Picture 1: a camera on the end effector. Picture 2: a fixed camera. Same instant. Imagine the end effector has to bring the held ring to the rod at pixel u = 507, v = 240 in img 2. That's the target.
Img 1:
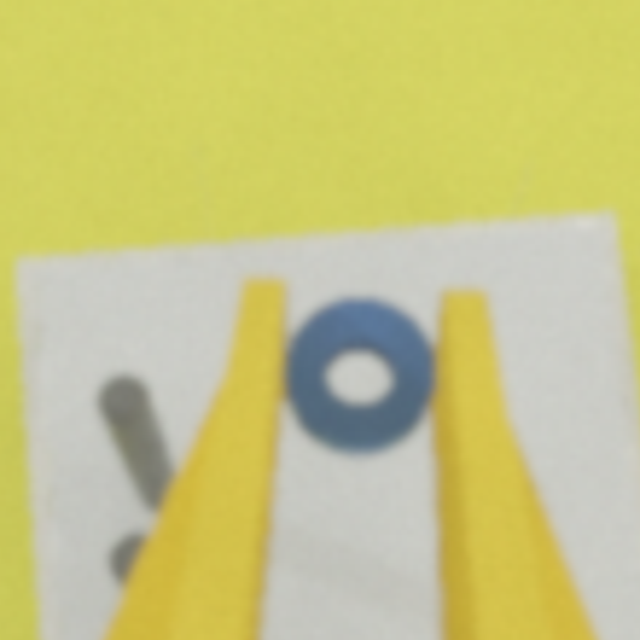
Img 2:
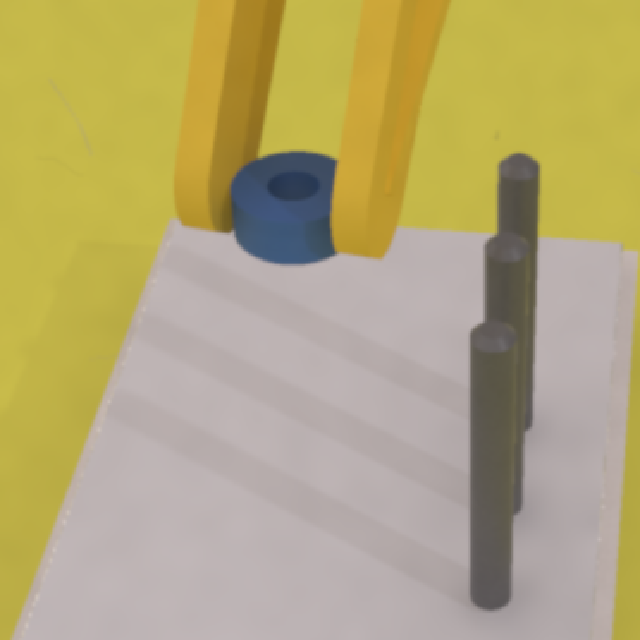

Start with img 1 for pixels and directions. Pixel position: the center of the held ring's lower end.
(358, 384)

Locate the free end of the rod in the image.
(135, 558)

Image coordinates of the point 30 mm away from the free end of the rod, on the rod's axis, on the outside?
(105, 504)

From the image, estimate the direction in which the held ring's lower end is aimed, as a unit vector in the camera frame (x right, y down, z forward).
[-0.07, 0.13, 0.99]

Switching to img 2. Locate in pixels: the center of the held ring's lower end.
(296, 229)

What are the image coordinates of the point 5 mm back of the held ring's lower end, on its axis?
(294, 196)

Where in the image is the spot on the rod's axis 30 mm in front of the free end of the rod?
(510, 51)

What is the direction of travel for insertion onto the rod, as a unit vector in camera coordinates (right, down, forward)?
[0.00, 0.75, 0.66]

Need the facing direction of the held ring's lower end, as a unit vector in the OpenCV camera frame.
[-0.01, 0.79, 0.62]

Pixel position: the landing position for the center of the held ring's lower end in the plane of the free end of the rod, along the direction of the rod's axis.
(301, 295)

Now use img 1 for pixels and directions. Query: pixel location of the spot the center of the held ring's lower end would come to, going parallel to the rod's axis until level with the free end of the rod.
(355, 409)

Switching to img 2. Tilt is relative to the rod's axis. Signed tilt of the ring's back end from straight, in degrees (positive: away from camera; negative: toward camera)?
+3.1°

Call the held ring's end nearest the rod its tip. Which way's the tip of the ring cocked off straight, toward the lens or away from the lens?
Toward

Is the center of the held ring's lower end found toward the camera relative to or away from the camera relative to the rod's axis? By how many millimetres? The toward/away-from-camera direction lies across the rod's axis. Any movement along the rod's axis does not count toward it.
Toward, 10 mm

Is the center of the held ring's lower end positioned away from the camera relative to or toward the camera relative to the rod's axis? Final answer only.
Toward
